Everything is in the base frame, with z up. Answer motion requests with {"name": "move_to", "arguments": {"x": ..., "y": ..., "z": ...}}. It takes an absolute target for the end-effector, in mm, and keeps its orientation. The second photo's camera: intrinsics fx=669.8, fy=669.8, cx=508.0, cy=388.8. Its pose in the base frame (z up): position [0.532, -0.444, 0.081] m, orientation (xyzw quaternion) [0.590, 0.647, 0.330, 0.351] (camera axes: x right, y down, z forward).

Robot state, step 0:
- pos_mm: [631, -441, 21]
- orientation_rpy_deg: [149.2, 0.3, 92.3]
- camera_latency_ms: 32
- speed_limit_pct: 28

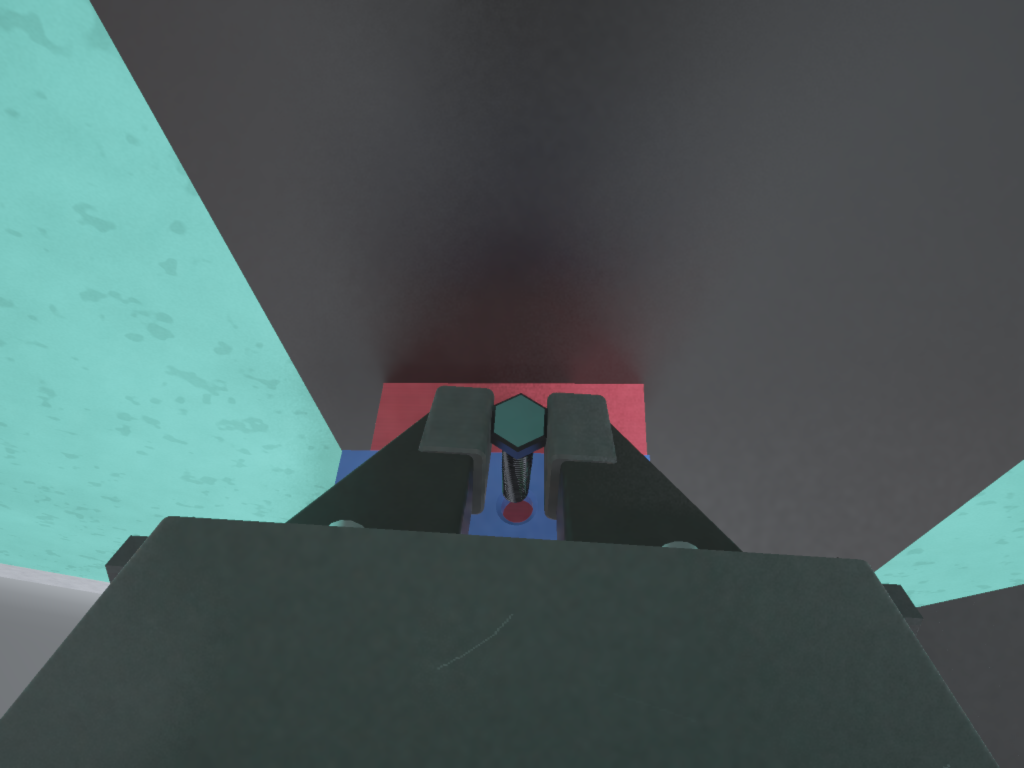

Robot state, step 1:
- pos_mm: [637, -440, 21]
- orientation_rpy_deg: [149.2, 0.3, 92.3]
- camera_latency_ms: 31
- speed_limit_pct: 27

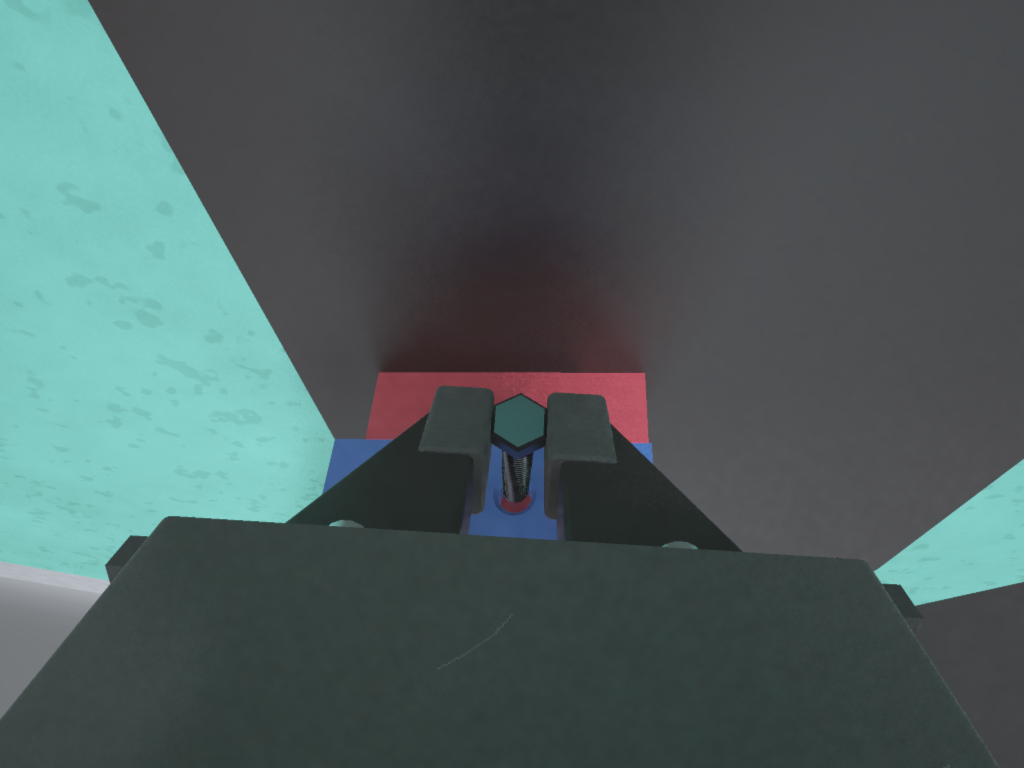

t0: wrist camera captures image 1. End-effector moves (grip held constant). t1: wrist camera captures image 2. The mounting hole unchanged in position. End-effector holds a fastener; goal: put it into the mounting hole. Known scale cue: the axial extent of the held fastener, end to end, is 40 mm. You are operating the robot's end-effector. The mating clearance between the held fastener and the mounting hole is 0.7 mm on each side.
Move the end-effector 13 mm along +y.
{"name": "move_to", "arguments": {"x": 637, "y": -427, "z": 21}}
